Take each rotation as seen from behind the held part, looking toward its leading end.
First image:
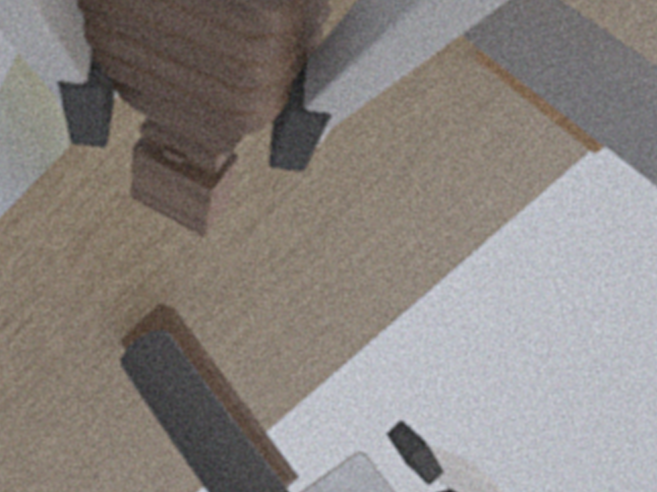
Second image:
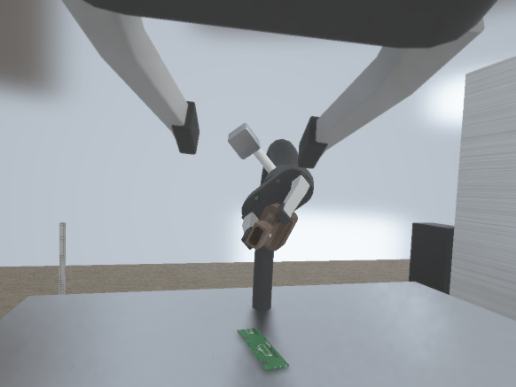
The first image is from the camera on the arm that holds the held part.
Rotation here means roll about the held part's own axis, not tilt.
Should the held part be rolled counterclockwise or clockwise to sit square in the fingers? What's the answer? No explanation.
counterclockwise
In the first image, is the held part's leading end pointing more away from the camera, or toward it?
away
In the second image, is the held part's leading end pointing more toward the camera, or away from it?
toward
